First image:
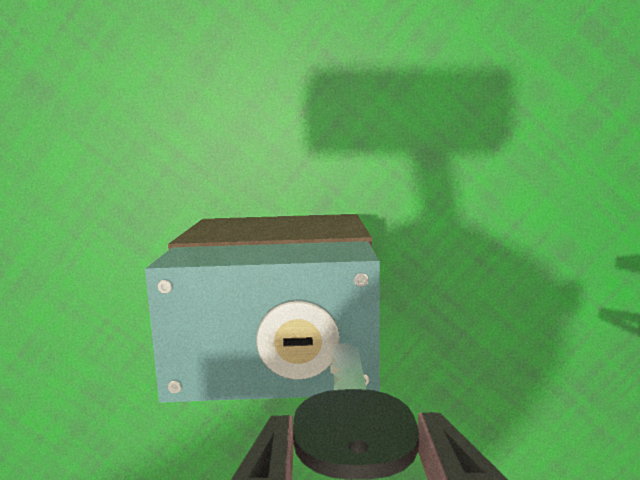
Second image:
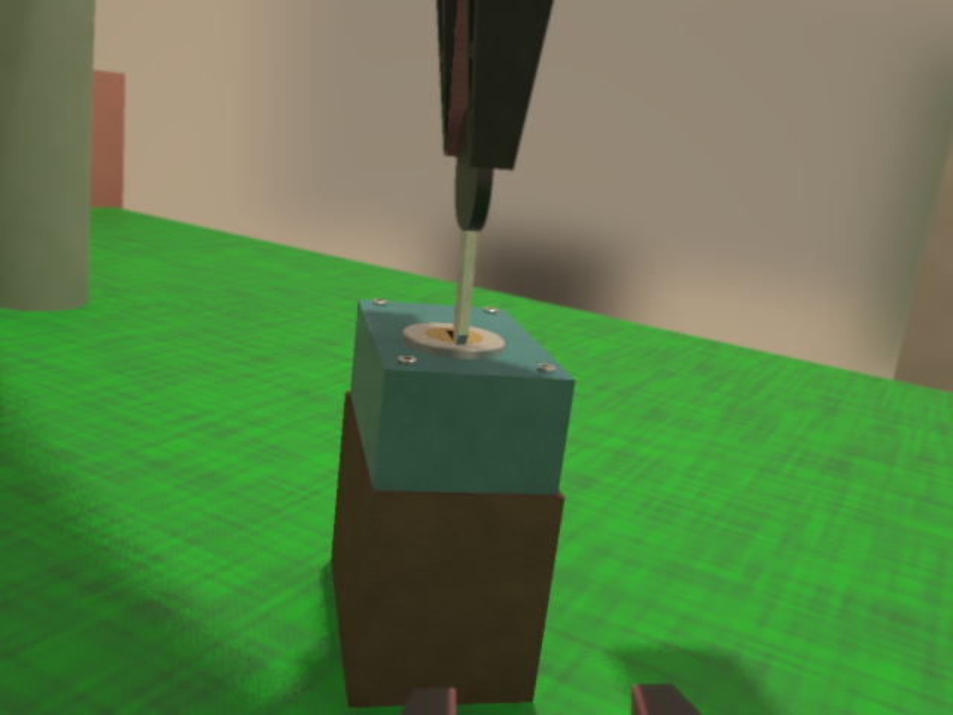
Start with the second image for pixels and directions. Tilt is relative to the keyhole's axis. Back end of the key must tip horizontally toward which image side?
Right

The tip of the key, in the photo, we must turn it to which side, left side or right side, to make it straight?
left

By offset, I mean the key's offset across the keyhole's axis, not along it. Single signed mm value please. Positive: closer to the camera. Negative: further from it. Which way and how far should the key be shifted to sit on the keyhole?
-13

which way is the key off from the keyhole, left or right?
right

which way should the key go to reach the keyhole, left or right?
left

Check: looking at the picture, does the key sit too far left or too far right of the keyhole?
Too far right
